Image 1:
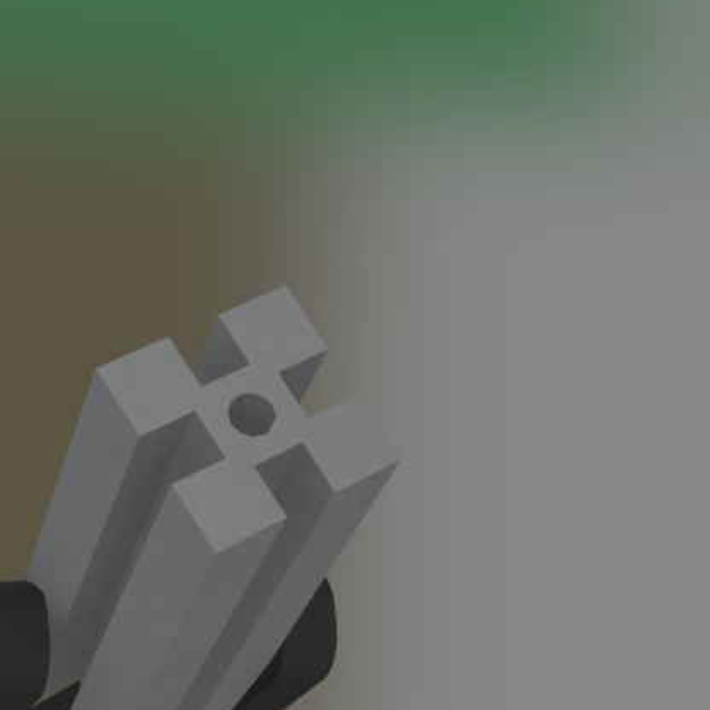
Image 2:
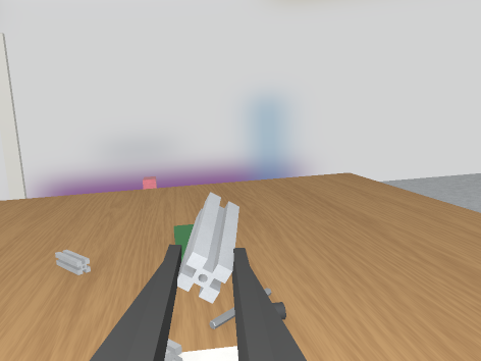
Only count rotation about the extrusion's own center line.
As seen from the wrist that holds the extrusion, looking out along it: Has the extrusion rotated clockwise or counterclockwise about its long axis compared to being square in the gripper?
Clockwise

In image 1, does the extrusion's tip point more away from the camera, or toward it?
Toward
